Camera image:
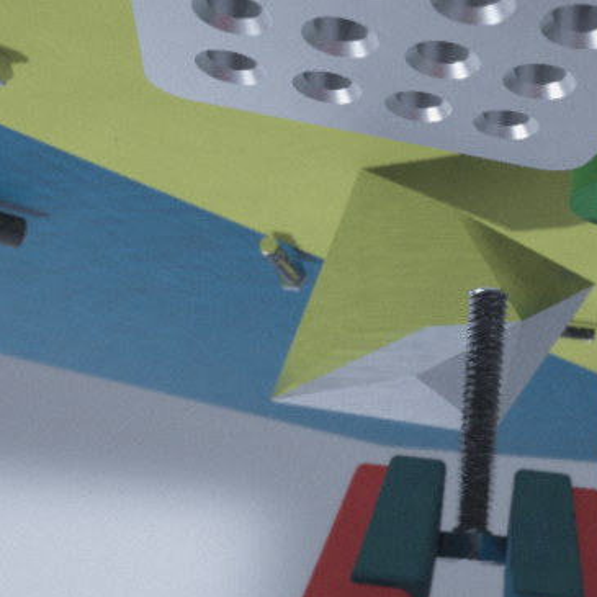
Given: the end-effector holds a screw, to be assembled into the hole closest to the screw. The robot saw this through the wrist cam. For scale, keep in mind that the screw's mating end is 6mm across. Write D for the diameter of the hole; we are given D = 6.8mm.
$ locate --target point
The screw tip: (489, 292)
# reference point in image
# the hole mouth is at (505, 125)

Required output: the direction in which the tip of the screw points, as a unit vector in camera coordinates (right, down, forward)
[0.07, -0.99, 0.12]

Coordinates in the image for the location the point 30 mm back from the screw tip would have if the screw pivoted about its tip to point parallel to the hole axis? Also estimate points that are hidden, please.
(468, 499)

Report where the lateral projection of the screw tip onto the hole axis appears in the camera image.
(489, 285)

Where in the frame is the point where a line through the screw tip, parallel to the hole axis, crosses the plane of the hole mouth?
(504, 135)

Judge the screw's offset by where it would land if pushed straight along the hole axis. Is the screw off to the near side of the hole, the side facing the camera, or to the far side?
far

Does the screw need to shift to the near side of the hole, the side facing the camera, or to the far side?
near

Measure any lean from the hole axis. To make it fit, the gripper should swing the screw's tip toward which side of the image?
Right

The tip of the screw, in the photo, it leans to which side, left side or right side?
left
